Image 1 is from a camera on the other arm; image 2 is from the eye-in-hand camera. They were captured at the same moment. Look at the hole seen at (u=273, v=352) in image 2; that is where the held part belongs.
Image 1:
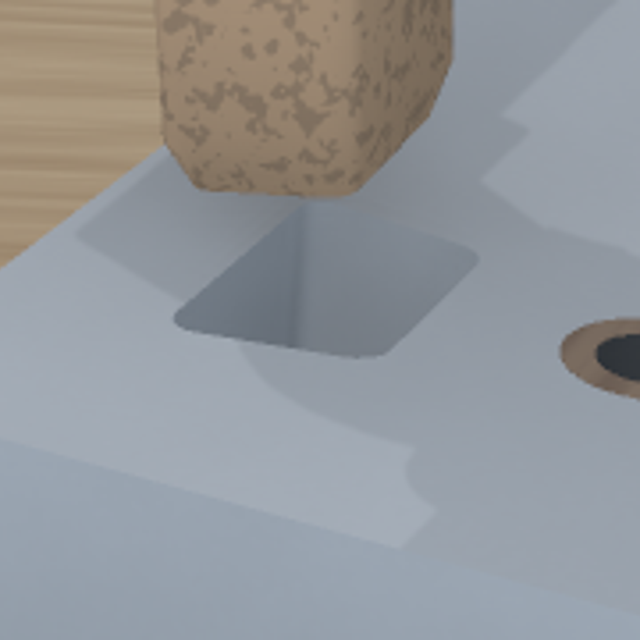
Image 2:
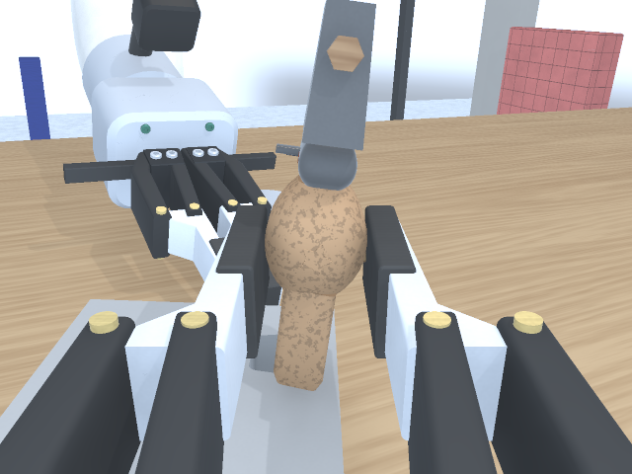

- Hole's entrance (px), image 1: (335, 282)
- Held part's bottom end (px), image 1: (318, 143)
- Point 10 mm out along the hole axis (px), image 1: (349, 128)
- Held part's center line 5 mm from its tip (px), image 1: (316, 70)
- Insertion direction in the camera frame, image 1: [-0.03, 0.78, 0.62]
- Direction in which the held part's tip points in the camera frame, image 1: [0.08, 0.77, 0.63]
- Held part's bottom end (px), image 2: (297, 371)
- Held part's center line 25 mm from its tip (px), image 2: (308, 289)
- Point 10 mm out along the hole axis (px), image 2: (274, 323)
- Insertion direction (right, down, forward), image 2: [-0.04, 0.93, 0.37]
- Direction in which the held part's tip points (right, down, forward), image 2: [-0.13, 0.94, 0.31]
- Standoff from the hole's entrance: 3 mm
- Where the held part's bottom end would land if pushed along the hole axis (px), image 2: (296, 379)
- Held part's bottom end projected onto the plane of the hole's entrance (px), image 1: (314, 184)
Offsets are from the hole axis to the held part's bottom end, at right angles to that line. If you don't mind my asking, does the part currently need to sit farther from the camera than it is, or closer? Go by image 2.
farther
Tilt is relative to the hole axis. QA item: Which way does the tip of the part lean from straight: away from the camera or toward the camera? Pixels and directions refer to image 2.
The tip leans 3° toward the camera.
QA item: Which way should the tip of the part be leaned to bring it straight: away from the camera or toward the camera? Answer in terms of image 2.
The tip should be leaned 3° away from the camera.
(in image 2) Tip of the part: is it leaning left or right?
Left.
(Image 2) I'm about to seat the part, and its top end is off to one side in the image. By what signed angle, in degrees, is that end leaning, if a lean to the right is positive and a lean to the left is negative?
5°
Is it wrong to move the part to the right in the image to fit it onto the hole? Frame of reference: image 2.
Yes
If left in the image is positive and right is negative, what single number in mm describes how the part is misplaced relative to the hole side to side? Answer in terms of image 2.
-7 mm
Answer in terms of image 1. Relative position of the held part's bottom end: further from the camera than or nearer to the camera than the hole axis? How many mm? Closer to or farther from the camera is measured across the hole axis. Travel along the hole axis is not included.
15 mm further
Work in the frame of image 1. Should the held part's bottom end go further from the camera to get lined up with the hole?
No
